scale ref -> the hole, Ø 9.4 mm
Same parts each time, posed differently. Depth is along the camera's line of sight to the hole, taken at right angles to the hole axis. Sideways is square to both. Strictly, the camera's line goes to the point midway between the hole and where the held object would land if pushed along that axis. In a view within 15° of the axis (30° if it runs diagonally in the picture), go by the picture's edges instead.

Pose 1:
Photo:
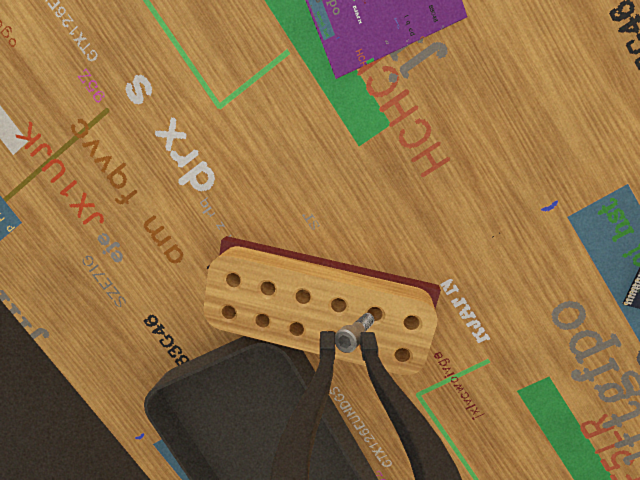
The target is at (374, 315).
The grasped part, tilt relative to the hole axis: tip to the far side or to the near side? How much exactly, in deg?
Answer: far side, 5°
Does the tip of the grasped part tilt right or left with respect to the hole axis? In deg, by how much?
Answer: right, 18°
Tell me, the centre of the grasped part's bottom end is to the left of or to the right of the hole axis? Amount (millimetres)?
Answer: left, 4 mm
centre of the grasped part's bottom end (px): (368, 319)
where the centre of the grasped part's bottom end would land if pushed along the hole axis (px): (368, 312)

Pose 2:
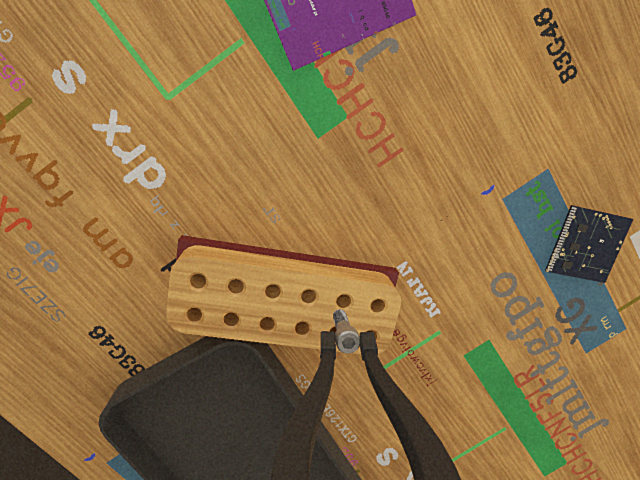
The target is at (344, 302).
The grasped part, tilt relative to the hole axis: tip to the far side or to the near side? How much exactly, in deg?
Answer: far side, 4°
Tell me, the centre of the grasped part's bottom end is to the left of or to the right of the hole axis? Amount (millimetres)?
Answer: left, 5 mm
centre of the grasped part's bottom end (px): (339, 315)
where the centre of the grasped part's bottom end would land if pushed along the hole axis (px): (335, 302)

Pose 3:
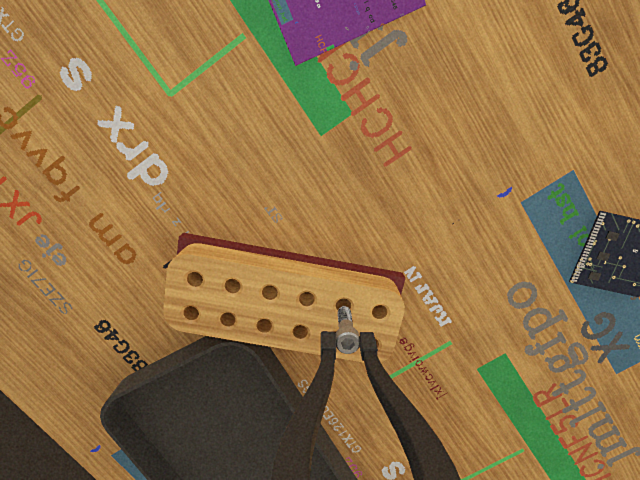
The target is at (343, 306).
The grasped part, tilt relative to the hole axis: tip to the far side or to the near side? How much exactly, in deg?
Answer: 0°
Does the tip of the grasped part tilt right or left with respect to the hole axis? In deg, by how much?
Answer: 0°
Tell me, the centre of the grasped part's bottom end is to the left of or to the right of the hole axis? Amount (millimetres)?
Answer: 0 mm
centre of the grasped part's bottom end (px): (344, 312)
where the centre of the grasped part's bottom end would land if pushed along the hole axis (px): (343, 306)

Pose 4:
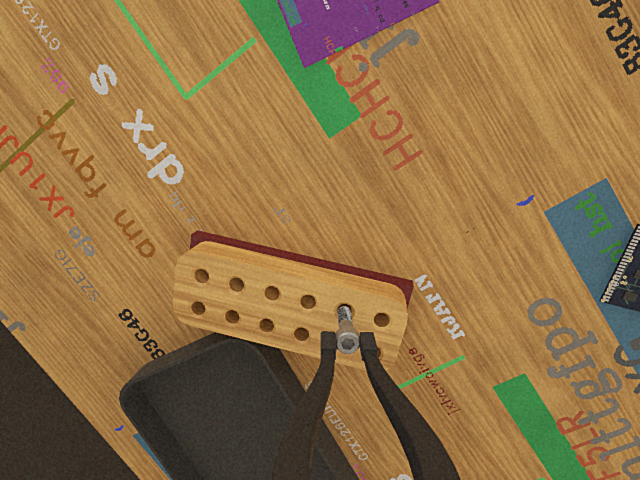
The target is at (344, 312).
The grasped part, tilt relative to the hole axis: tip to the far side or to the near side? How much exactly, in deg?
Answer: far side, 2°
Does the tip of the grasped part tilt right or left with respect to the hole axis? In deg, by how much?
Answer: left, 8°
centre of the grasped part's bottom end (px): (344, 312)
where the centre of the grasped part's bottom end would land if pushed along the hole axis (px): (344, 310)

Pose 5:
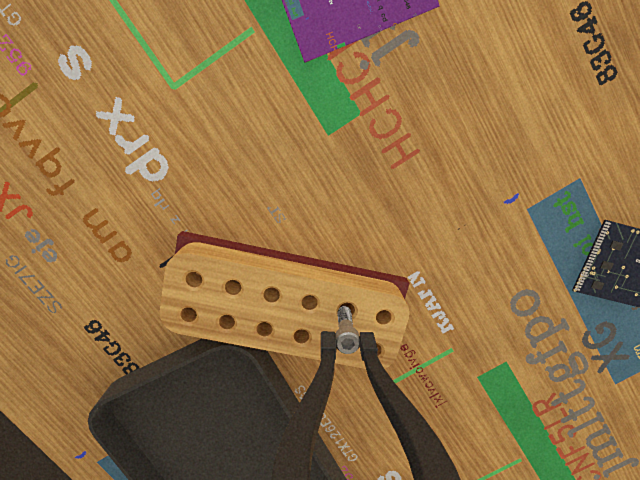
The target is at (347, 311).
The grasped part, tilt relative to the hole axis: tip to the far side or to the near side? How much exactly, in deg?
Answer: 0°
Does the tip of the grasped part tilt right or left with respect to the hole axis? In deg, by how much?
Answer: right, 1°
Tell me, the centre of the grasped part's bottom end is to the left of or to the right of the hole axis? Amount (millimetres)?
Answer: left, 2 mm
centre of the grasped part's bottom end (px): (344, 312)
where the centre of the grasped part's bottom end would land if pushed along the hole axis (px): (344, 312)

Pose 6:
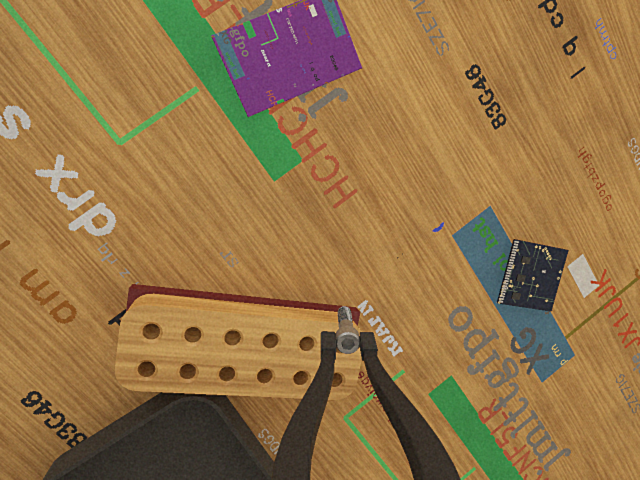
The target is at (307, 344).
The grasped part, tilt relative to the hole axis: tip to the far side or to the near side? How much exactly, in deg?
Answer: 0°
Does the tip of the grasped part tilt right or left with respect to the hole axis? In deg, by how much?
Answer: right, 14°
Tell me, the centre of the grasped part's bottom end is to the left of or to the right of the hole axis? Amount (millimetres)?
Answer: right, 29 mm
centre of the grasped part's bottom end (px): (344, 312)
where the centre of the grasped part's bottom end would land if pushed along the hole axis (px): (339, 306)
